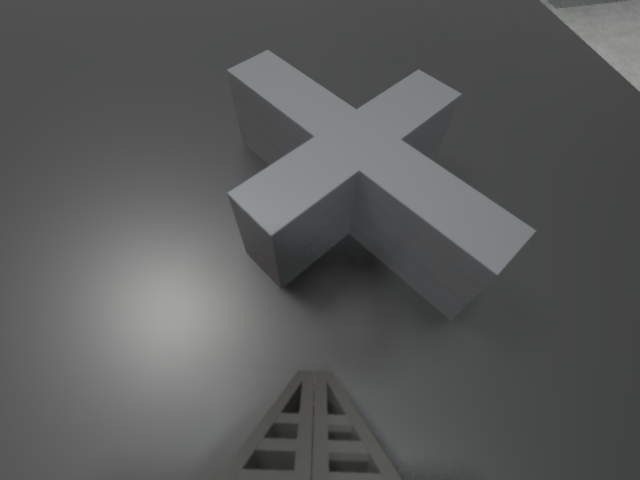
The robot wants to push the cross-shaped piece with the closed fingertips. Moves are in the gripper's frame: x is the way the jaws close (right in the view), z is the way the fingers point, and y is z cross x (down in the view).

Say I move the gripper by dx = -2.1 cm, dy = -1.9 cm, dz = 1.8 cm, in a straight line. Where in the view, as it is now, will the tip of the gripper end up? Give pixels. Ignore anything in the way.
(248, 291)

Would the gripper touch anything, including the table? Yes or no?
No
